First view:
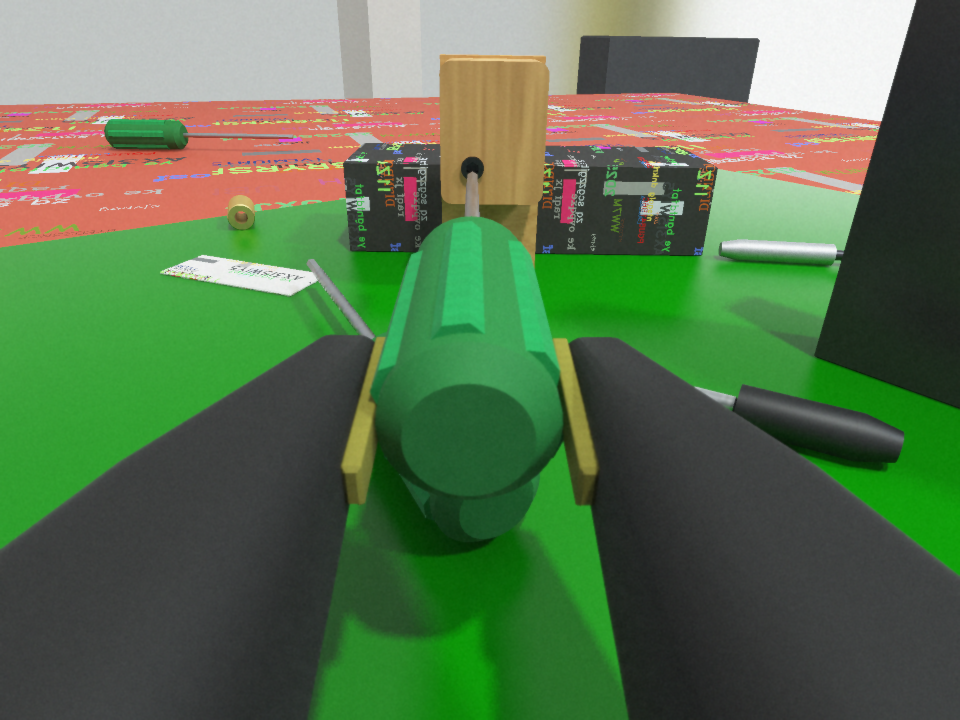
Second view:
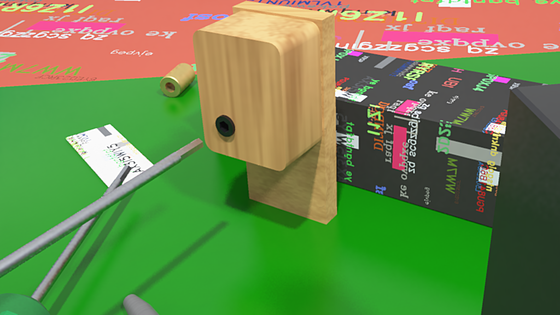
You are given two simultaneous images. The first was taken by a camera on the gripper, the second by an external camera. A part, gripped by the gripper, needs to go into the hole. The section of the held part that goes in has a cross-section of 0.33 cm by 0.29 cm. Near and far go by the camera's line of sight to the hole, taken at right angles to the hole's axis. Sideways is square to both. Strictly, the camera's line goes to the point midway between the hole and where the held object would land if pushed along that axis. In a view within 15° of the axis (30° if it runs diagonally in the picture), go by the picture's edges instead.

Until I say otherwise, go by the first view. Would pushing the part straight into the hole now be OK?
Yes. It's lined up and straight, so guide it straight in.

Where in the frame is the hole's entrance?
(472,168)

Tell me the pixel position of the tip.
(472,177)

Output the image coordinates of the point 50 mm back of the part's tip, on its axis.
(471,223)

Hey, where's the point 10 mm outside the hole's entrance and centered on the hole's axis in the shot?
(472,175)

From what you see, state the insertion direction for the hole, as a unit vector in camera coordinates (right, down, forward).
[-0.01, -0.46, 0.89]

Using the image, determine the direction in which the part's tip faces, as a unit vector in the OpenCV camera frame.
[-0.01, -0.46, 0.89]

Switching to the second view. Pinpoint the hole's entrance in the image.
(224,126)

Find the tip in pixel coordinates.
(199,142)

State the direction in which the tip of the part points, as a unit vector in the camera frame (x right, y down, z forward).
[0.57, -0.43, 0.71]

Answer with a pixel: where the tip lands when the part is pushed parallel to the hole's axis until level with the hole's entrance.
(224,127)

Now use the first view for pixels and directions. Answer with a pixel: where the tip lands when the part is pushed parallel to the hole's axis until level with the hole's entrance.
(472,169)
